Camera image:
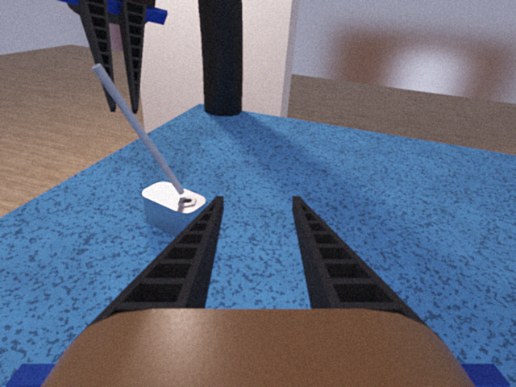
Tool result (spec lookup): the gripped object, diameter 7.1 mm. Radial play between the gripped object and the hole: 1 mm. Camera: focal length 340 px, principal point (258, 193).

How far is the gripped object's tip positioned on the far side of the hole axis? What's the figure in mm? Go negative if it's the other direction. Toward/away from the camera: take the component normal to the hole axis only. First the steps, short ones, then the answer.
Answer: Tip at (181, 192), hole at (187, 200)
Gap along the axis ≈ 1.7 mm
Pushed straight in, it lands at (181, 194)
Its miss has a component of 6.4 px away from the camera
Scale that way ≈ 0.53 px/mm
Offset = 6.4 / 0.53 = 12.1 mm
So: 12.1
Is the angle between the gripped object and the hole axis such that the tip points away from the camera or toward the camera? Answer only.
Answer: Away
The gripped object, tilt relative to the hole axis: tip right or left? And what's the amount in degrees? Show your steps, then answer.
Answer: Tip at (181, 192)
50 mm back along its center line: (156, 155)
If it were straight, that would be at (179, 147)
The difference has a component of 23.0 px left
At about 1.11 px/mm, that's 23.0 / 1.11 = 20.7 mm
Its top leans asin(20.7 / 50) = 24° that way, so its tip points right
So: Right, 24 degrees
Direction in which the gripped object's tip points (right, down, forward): [0.32, 0.69, 0.65]
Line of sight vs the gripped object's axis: 56 degrees
